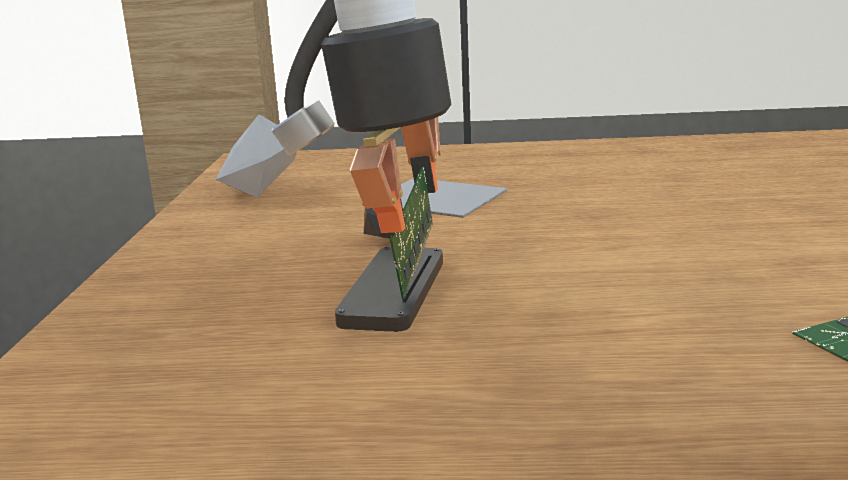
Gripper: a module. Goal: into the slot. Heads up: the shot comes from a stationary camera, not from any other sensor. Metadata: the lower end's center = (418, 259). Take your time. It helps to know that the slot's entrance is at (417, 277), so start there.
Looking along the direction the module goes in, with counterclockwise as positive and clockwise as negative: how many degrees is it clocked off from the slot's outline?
-3°

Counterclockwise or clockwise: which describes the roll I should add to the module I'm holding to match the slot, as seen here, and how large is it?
Counterclockwise, 3°.

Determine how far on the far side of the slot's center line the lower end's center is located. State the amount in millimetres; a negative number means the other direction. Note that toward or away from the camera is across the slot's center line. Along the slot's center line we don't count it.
-1.0

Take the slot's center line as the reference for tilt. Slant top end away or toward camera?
away

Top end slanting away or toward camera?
toward

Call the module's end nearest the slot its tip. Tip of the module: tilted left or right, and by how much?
Right by 6°
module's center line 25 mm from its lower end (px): (413, 233)
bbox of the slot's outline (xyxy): [402, 256, 431, 301]
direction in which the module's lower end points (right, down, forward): [0.14, 0.80, 0.58]
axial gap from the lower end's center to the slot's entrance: 14.5 mm
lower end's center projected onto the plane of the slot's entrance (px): (419, 277)
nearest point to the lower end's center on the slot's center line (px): (416, 259)
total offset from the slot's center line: 1.5 mm
